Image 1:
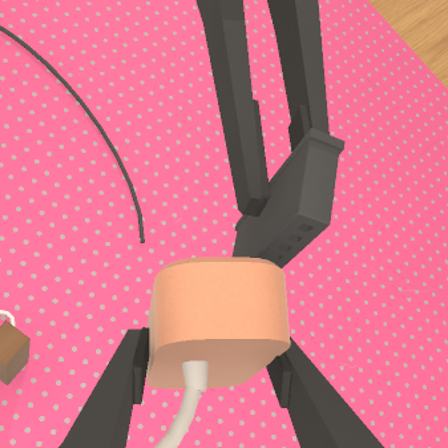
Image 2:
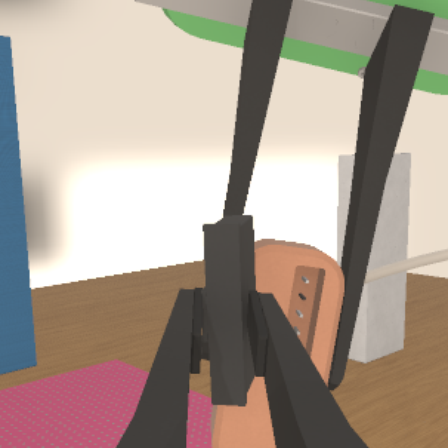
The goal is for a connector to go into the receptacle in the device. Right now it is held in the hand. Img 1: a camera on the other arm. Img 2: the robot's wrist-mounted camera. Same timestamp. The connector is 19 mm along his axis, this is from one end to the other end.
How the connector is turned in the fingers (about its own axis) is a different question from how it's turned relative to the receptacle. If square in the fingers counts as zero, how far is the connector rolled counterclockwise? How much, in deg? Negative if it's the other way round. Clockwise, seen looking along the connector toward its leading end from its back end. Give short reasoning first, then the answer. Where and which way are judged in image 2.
Across its leading end, its midline runs from (227, 294) to (256, 294)
Square in the fingers, that would run from (227, 293) to (256, 296)
So it's rolled about 6° counterclockwise
Answer: 6
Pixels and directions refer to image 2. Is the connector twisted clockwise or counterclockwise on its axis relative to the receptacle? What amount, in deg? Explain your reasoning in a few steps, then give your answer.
Across its leading end, its midline runs from (227, 294) to (256, 294)
Matched to the receptacle, that would run from (227, 291) to (256, 297)
So it's rolled about 11° counterclockwise
Answer: counterclockwise, 11 degrees
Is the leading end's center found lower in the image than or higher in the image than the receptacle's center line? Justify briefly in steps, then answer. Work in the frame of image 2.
Leading end at (241, 294), receptacle at (297, 343)
Gap along the axis ≈ 3.3 mm
Pushed straight in, it lands at (240, 292)
Its miss has a component of 51.2 px up in the image
Scale that way ≈ 4.15 px/mm
Offset = 51.2 / 4.15 = 12.3 mm
Answer: higher
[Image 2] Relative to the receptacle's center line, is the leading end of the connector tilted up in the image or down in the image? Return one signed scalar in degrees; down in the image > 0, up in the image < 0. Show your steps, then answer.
Leading end at (241, 294)
10 mm back along its center line: (233, 306)
If it were straight, that would be at (245, 303)
The difference has a component of 3.5 px down in the image
At about 4.58 px/mm, that's 3.5 / 4.58 = 0.8 mm
Its back end leans asin(0.8 / 10) = 5° that way, so its leading end points up in the image
Answer: -5
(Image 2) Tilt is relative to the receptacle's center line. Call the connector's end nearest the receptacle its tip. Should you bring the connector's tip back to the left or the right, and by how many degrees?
The left, 15°
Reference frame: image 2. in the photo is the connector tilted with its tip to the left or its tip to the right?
right
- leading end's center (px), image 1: (271, 261)
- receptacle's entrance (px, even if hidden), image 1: (192, 291)
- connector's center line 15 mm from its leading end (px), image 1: (281, 201)
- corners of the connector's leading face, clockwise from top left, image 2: (224, 215), (253, 214), (258, 370), (230, 369)
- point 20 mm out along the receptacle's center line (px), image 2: (313, 368)
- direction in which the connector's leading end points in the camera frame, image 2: [0.25, -0.24, 0.94]
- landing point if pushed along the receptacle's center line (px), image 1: (272, 276)
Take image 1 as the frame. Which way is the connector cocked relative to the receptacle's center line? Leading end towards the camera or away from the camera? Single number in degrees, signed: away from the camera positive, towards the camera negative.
-9
